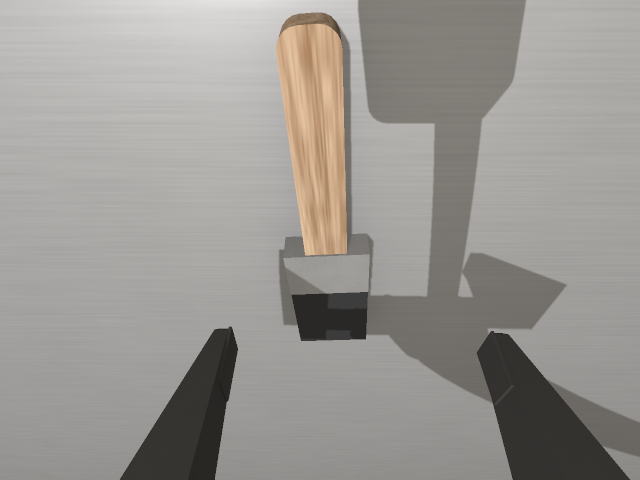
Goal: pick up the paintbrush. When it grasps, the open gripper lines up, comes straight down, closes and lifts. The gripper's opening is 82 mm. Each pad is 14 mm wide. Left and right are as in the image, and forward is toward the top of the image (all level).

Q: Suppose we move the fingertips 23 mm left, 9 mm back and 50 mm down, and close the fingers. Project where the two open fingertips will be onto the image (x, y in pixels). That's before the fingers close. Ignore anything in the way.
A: [206, 248] and [388, 251]

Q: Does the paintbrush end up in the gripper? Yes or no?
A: Yes

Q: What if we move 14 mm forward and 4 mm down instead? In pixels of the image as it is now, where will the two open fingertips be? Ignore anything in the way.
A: [230, 302] and [492, 306]

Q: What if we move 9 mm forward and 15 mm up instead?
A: [220, 369] and [510, 374]

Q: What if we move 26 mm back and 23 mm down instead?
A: [254, 322] and [446, 325]

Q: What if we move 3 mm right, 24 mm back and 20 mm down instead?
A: [261, 325] and [458, 328]
